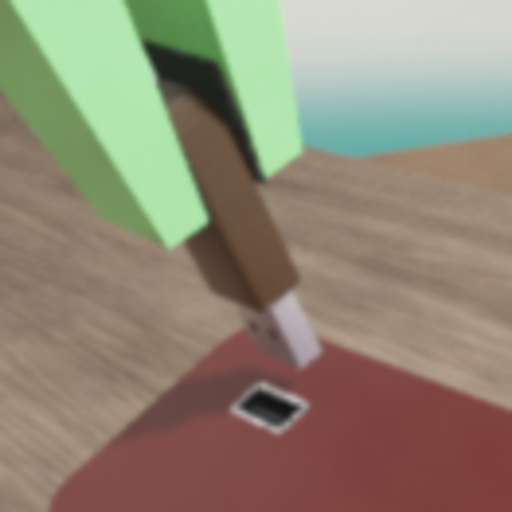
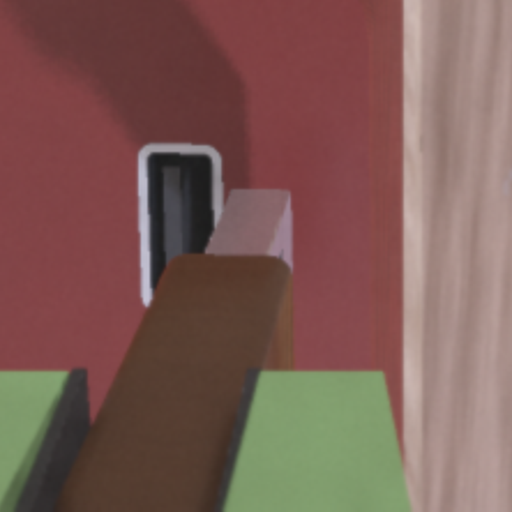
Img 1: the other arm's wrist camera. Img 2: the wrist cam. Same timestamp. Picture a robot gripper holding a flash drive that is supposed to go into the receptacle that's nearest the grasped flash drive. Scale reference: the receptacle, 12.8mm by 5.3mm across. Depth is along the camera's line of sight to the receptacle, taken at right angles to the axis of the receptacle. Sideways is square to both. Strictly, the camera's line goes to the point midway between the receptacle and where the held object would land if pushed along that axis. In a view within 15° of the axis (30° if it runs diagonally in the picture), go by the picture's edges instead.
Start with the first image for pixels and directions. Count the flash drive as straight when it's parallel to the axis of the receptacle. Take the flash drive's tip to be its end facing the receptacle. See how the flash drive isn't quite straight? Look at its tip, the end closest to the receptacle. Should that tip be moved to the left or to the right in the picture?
Right
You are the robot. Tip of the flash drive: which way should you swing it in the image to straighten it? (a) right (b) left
a
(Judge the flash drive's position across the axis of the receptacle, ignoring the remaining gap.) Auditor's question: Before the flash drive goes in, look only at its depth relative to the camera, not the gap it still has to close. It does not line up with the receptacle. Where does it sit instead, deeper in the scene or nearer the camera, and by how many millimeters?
Deeper in the scene, 2.6 mm
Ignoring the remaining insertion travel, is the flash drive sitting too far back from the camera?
Yes.
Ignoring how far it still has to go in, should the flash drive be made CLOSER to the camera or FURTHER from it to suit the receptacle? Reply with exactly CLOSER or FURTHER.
CLOSER
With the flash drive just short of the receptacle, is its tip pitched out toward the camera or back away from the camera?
Back away from the camera
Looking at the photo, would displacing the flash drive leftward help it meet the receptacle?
Yes
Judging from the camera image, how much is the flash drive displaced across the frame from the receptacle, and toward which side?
7.0 mm toward the right
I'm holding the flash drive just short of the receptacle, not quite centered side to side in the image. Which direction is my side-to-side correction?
Leftward.
